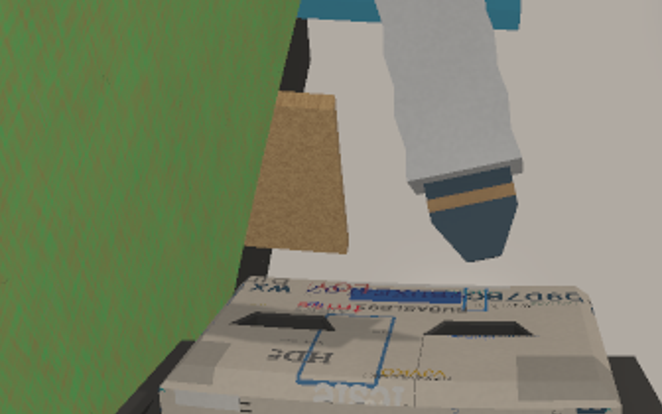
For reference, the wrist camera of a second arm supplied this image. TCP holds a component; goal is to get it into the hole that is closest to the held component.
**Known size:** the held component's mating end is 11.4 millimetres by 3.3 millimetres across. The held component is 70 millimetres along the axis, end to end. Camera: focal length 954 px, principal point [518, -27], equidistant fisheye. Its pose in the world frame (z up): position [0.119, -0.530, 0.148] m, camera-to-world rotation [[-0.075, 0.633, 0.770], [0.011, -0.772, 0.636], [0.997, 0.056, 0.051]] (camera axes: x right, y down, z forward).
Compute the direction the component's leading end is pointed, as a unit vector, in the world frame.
[0.27, -0.93, 0.24]
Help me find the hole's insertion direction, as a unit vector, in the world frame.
[0.64, -0.77, 0.04]
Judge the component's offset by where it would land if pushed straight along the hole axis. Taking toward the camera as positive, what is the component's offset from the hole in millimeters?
2 mm
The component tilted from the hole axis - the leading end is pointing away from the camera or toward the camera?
Toward
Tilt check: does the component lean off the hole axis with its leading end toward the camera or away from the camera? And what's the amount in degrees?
23 deg toward
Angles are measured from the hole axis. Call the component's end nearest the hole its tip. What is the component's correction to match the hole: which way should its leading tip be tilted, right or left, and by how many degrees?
Left, 12 degrees
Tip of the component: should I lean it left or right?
Left.
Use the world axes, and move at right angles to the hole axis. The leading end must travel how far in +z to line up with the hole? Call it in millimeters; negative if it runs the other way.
-1
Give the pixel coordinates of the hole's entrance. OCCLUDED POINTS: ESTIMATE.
[479, 328]
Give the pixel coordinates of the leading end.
[484, 259]
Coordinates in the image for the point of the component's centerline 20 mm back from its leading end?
[453, 112]
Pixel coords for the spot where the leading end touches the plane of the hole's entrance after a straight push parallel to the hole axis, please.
[484, 333]
